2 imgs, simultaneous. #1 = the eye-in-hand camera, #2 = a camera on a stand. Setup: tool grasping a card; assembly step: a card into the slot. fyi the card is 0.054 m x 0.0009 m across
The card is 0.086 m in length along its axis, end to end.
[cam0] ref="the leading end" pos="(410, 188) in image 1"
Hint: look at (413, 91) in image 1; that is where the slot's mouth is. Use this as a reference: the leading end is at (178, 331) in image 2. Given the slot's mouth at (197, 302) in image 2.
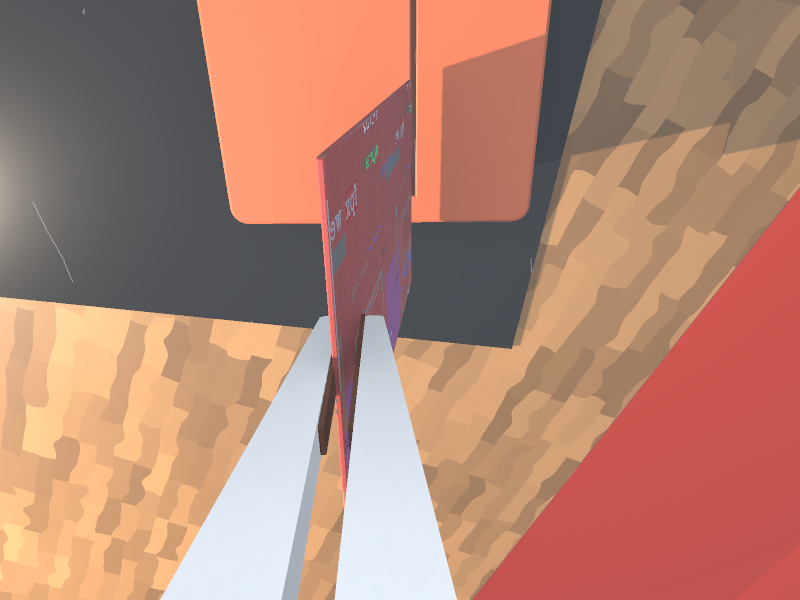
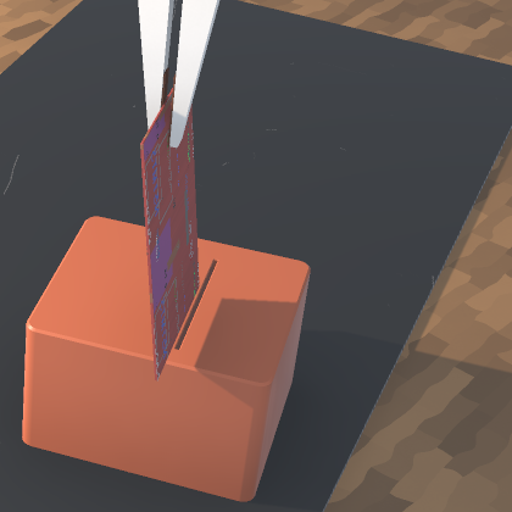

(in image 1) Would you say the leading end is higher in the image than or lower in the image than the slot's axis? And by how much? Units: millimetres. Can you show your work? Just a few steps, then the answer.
Leading end at (410, 188), slot at (413, 91)
Gap along the axis ≈ 4.4 mm
Pushed straight in, it lands at (409, 184)
Its miss has a component of 93.0 px toward the bottom of the picture
Scale that way ≈ 3.88 px/mm
Offset = 93.0 / 3.88 = 24.0 mm
Answer: lower, 24.0 mm
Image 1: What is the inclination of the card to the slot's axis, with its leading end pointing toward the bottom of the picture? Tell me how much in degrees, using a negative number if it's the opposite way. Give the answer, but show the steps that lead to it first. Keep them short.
Leading end at (410, 188)
50 mm back along its center line: (381, 262)
If it were straight, that would be at (416, 264)
The difference has a component of 0.5 px toward the top of the picture
At about 4.98 px/mm, that's 0.5 / 4.98 = 0.1 mm
Its back end leans asin(0.1 / 50) = 0° that way
Answer: 0
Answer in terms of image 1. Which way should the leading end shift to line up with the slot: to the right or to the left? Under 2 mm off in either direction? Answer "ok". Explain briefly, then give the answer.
Leading end at (410, 188), slot at (413, 91)
Gap along the axis ≈ 4.4 mm
Pushed straight in, it lands at (409, 184)
Its miss has a component of 2.9 px to the left
Scale that way ≈ 3.78 px/mm
Offset = 2.9 / 3.78 = 0.8 mm
Answer: ok
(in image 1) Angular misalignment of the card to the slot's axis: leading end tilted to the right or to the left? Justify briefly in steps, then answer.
Leading end at (410, 188)
50 mm back along its center line: (381, 262)
If it were straight, that would be at (416, 264)
The difference has a component of 35.5 px to the left
At about 5.42 px/mm, that's 35.5 / 5.42 = 6.5 mm
Its back end leans asin(6.5 / 50) = 7° that way, so its leading end points to the right
Answer: right
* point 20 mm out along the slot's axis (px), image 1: (416, 101)
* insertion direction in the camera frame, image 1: [-0.01, -0.46, 0.89]
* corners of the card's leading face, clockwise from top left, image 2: (195, 288), (198, 289), (158, 378), (156, 378)
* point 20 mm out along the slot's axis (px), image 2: (202, 255)
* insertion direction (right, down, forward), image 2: [-0.02, 0.83, 0.56]
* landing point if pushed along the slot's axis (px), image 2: (177, 342)
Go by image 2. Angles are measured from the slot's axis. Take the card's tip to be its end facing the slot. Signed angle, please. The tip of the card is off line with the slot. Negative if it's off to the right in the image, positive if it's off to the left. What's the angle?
-7°
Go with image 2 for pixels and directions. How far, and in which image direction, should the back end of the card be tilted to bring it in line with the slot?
7° to the right
